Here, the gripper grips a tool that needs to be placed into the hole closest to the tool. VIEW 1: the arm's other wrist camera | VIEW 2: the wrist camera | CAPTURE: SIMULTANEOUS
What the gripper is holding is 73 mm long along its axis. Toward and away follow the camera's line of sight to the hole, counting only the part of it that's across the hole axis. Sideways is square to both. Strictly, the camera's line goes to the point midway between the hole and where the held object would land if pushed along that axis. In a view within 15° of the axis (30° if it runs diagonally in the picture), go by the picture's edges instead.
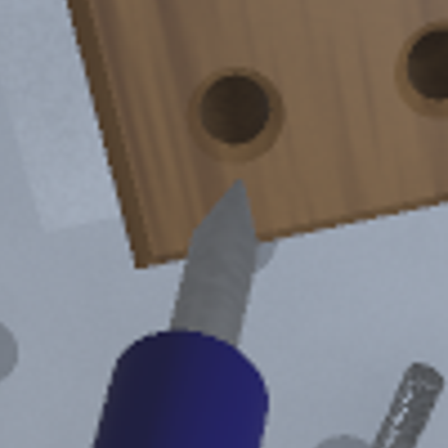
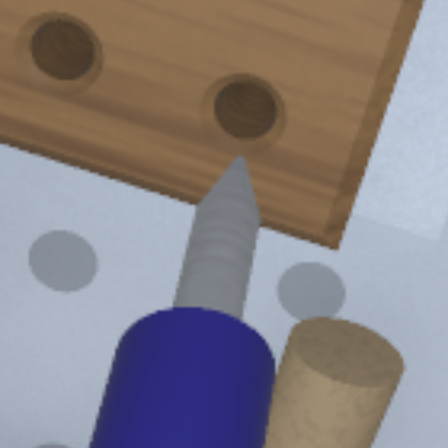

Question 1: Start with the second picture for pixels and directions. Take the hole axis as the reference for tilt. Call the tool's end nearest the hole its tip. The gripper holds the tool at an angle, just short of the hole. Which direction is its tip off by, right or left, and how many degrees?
Left, 8 degrees
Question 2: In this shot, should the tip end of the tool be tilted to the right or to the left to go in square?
It should be tilted to the right.
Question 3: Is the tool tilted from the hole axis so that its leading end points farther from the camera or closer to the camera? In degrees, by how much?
Closer, 12°
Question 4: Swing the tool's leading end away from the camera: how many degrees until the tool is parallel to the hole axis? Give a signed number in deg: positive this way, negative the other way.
12
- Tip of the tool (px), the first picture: [239, 183]
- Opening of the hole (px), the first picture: [235, 116]
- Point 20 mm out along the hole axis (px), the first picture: [250, 232]
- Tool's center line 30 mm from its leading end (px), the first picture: [180, 434]
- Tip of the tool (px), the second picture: [240, 159]
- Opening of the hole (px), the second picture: [243, 114]
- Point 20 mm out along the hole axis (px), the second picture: [198, 200]
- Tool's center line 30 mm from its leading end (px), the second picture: [187, 406]
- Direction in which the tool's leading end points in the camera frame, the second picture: [-0.04, -0.58, 0.81]
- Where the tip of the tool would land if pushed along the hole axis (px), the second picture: [257, 124]
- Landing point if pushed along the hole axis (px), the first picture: [233, 135]
